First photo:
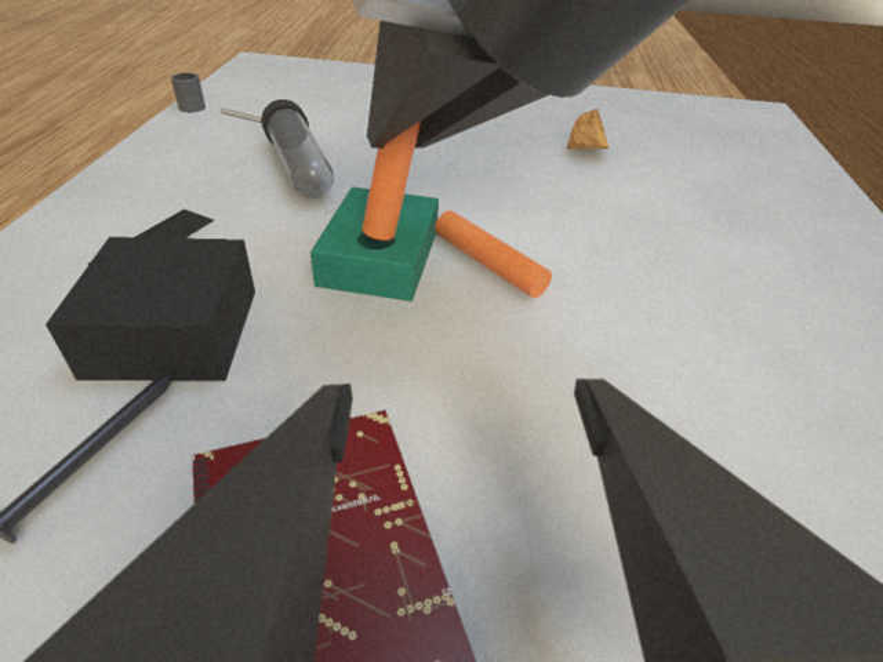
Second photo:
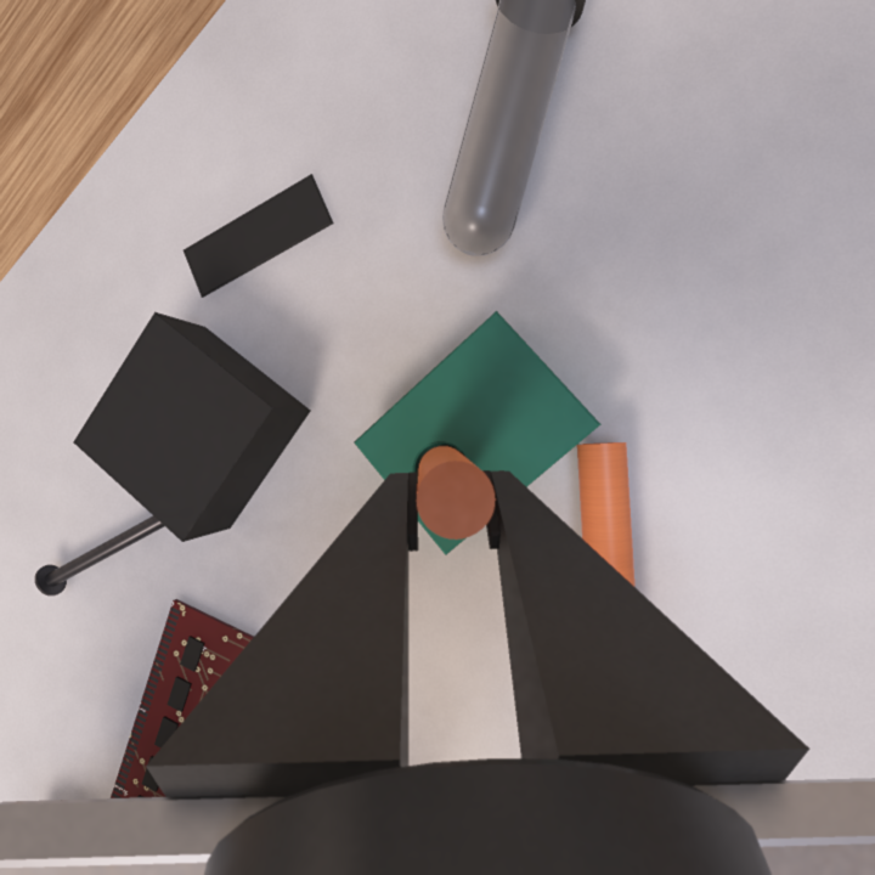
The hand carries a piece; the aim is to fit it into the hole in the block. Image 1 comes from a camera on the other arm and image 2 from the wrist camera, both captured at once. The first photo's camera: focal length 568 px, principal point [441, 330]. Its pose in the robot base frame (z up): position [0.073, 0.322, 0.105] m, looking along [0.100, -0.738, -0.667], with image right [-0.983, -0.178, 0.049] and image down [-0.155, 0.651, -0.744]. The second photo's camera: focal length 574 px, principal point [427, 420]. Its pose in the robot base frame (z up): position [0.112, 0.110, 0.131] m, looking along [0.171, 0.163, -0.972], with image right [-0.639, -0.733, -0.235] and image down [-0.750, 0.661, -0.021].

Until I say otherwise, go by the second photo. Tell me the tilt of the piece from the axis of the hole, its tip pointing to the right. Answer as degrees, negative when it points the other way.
-14.1
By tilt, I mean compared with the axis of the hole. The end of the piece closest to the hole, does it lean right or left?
It leans left.
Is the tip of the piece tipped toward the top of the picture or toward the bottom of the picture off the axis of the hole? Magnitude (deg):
1.1° up
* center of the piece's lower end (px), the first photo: [378, 231]
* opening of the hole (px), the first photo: [376, 238]
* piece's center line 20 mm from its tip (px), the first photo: [388, 182]
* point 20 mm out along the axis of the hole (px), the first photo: [374, 191]
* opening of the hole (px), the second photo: [440, 470]
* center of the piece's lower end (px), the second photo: [443, 470]
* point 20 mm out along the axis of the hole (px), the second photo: [422, 475]
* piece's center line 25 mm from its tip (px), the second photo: [447, 480]
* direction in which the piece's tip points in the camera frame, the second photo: [-0.01, 0.00, 1.00]
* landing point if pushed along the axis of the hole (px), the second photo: [445, 470]
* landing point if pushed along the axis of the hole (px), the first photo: [378, 237]
